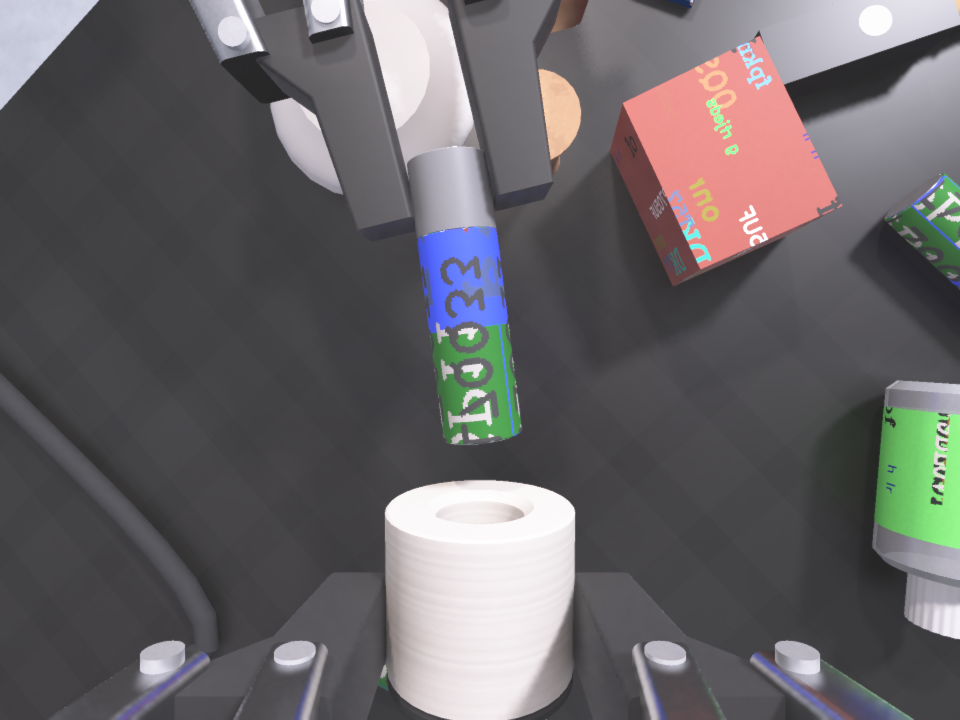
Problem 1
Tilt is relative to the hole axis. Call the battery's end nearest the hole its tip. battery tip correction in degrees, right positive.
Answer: -7
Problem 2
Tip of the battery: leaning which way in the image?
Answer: Right
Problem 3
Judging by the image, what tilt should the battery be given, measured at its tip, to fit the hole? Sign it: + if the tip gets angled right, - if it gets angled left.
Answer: -7°
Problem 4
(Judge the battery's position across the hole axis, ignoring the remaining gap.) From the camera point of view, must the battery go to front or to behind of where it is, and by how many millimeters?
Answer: To front, 5.8 mm
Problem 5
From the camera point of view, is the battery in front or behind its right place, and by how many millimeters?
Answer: Behind, 5.8 mm
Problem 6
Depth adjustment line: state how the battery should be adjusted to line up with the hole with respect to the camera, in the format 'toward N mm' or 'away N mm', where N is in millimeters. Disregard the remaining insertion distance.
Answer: toward 5.8 mm
